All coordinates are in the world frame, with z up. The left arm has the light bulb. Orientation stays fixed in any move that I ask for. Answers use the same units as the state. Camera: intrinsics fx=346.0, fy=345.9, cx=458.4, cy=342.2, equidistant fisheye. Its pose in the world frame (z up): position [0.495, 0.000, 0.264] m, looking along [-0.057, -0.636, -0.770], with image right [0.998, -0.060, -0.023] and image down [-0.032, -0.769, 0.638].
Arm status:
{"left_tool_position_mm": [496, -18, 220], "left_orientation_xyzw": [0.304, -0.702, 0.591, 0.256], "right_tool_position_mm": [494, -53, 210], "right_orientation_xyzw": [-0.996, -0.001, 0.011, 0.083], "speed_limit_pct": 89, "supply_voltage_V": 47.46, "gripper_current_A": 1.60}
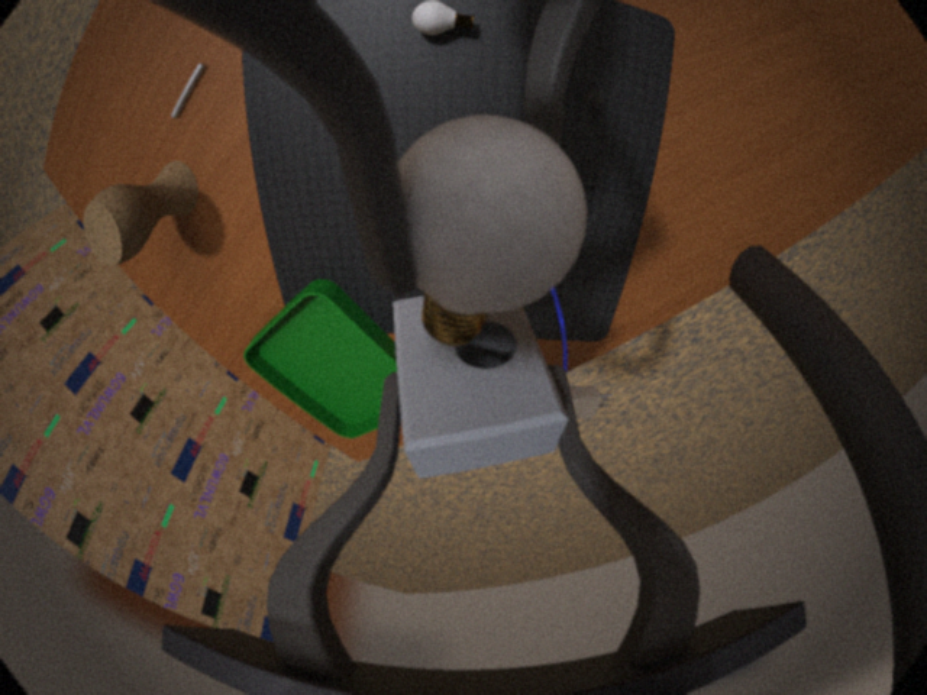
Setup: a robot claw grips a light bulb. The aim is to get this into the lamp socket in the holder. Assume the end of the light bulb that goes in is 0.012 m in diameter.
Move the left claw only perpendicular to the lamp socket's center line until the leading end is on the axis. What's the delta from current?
[6, 0, 2]
